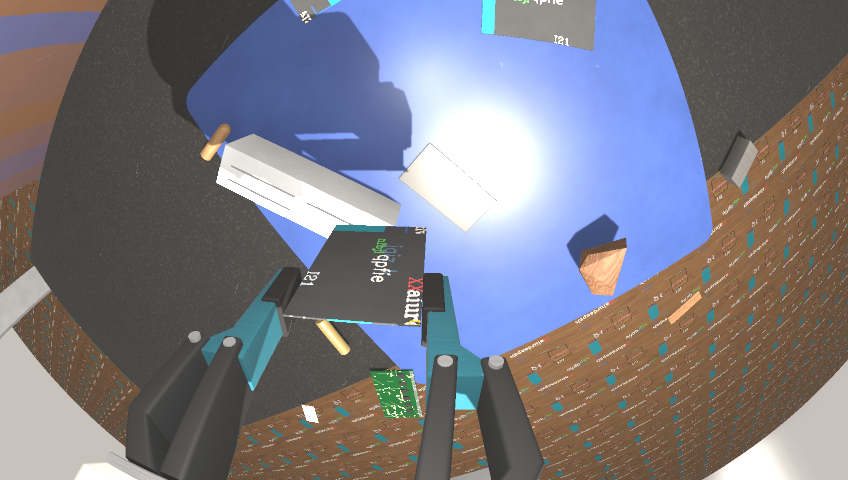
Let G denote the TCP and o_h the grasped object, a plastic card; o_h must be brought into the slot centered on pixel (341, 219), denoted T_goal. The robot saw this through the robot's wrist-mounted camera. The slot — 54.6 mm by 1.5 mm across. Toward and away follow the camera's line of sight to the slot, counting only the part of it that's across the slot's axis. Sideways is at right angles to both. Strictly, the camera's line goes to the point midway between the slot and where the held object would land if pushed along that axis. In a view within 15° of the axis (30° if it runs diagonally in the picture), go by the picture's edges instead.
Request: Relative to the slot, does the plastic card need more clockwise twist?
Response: Yes.

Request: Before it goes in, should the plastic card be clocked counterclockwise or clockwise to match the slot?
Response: clockwise

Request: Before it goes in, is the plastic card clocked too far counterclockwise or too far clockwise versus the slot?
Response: counterclockwise

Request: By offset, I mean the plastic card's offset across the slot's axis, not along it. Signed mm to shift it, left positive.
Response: 24.1 mm

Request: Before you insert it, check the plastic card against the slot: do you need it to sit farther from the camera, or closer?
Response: Farther
